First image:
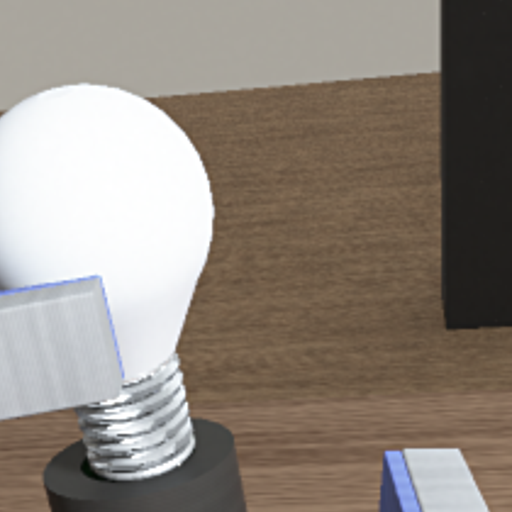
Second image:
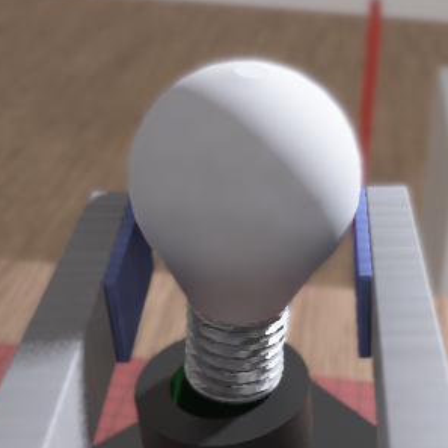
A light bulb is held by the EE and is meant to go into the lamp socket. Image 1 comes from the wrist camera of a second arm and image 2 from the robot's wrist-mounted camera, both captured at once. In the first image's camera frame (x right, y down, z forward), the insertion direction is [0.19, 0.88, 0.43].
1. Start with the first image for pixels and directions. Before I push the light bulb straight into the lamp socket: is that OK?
No. Tilt the light bulb's tail end 7.1° away from the viewer, pivoting on its leading end. Move the light bulb 0.7 mm to the left and 1.7 mm away from the viewer. Then slide it straight in.
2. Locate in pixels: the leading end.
[142, 453]
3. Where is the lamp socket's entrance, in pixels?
[137, 456]
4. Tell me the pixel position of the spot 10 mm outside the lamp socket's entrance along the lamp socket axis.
[121, 382]
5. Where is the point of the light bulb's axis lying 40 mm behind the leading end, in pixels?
[67, 140]
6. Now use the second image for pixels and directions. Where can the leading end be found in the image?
[233, 372]
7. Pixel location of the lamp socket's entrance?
[222, 382]
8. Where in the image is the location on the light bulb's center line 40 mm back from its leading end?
[249, 111]
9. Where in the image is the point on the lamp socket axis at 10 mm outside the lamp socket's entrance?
[216, 325]
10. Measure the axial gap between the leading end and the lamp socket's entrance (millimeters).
0.9 mm
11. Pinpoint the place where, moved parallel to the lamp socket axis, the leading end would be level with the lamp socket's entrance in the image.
[234, 377]
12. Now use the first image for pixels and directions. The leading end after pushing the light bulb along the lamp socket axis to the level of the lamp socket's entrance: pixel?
[144, 460]
